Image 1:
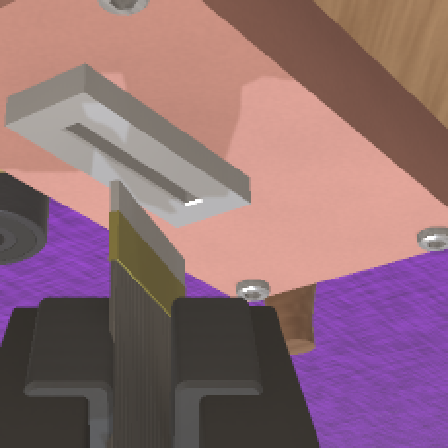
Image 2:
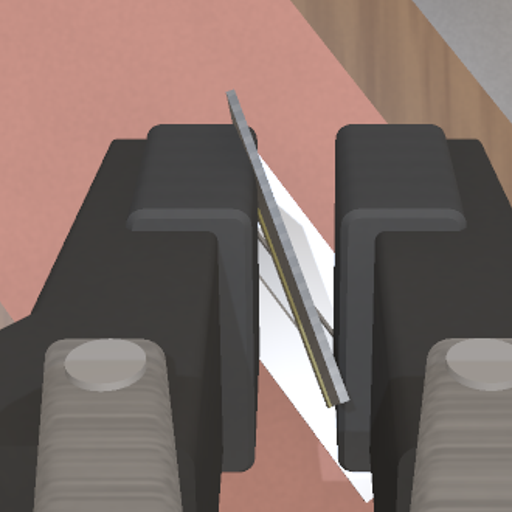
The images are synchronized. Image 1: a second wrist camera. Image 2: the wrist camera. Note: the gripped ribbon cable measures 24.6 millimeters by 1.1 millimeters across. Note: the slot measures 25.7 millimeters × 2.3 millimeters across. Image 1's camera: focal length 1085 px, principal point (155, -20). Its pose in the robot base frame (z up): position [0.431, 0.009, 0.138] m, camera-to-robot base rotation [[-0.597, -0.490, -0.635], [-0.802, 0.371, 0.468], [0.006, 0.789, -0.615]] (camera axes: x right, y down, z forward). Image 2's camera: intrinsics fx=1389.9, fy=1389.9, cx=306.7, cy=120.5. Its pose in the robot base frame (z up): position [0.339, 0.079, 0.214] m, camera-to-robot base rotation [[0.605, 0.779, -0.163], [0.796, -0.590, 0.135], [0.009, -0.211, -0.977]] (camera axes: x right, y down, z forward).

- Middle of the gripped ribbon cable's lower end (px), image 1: (150, 222)
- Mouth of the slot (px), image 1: (135, 167)
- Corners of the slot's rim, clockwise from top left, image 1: (64, 129), (78, 124), (199, 200), (185, 205)
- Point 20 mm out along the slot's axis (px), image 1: (134, 318)
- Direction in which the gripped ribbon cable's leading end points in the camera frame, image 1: [-0.01, -0.79, 0.61]
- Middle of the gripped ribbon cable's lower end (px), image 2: (288, 286)
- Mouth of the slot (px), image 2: (307, 318)
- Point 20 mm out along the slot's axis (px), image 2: (309, 302)
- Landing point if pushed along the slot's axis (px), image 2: (288, 292)
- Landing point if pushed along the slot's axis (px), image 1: (149, 176)

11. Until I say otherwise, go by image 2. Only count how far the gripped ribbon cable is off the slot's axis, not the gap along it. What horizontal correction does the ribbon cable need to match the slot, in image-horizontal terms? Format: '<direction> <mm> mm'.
right 1.9 mm

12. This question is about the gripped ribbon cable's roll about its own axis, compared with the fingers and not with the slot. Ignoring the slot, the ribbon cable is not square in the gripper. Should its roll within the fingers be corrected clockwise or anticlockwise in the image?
Clockwise

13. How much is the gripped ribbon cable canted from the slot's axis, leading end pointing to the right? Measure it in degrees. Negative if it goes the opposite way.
0.0

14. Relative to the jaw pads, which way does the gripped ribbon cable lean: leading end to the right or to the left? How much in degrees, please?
Left, 0.1°

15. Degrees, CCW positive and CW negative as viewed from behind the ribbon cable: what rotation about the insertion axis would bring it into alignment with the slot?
16.8°

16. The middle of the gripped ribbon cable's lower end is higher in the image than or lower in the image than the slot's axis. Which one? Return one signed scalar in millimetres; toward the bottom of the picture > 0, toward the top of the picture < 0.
-2.7

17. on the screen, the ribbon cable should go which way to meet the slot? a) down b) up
a
